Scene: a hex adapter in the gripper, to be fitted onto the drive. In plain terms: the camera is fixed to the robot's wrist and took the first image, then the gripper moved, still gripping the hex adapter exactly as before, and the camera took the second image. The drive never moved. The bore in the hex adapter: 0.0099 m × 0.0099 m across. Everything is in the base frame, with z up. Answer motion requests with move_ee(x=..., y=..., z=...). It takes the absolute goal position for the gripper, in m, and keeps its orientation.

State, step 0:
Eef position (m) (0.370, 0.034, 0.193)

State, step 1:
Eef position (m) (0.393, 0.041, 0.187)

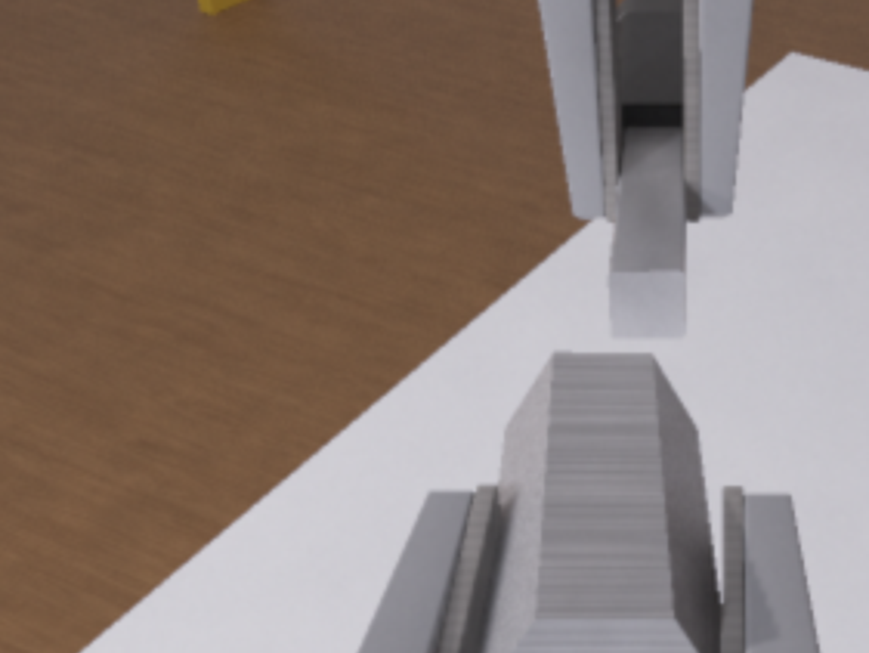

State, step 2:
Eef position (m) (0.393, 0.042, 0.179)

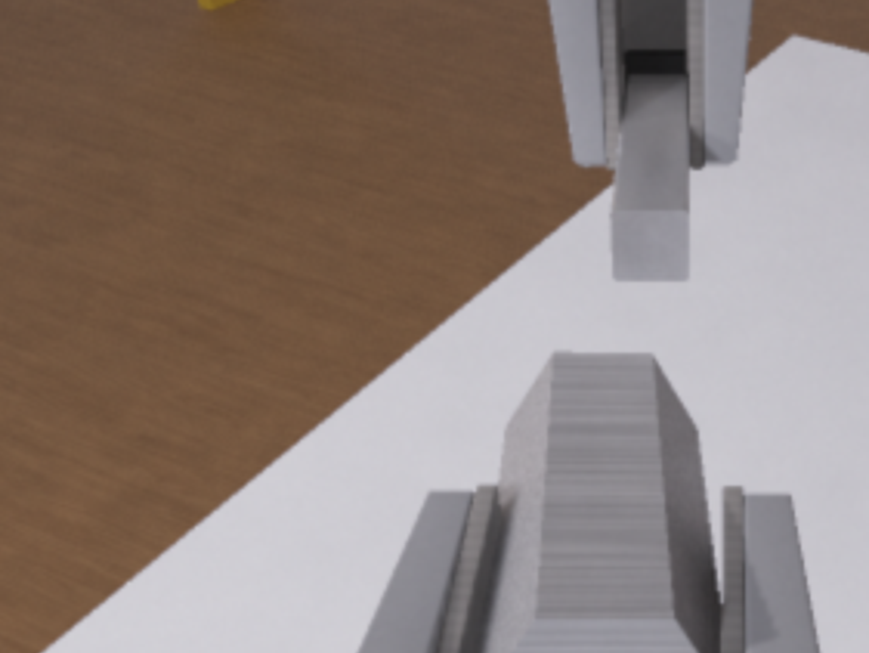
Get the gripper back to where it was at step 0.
move_ee(x=0.370, y=0.034, z=0.193)
